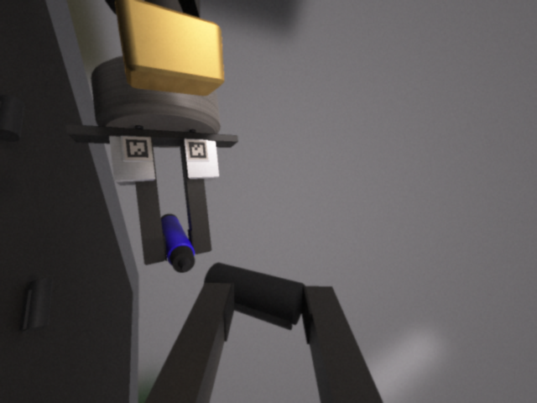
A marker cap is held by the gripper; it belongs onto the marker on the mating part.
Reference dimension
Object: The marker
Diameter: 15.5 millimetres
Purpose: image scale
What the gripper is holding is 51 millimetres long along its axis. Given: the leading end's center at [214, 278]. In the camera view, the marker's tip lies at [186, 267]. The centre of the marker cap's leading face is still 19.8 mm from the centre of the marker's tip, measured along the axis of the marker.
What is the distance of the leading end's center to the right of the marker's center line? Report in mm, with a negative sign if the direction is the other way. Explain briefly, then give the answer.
Leading end at [214, 278], marker at [186, 267]
Gap along the axis ≈ 19.8 mm
Pushed straight on, it lands at [205, 263]
Its miss has a component of 19.9 px right
Scale that way ≈ 1.71 px/mm
Offset = 19.9 / 1.71 = 11.6 mm
So: 11.6
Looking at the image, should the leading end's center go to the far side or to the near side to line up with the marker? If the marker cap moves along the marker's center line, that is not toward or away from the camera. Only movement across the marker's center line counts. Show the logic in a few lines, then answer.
Leading end at [214, 278], marker at [186, 267]
Gap along the axis ≈ 19.8 mm
Pushed straight on, it lands at [205, 263]
Its miss has a component of 5.5 px to the far side
Scale that way ≈ 1.36 px/mm
Offset = 5.5 / 1.36 = 4.0 mm
So: near side
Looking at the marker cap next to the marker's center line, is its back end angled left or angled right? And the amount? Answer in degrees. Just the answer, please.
33° right
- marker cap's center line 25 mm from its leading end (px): [252, 289]
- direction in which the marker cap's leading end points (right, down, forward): [-0.90, -0.07, 0.43]
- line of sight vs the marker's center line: 29°
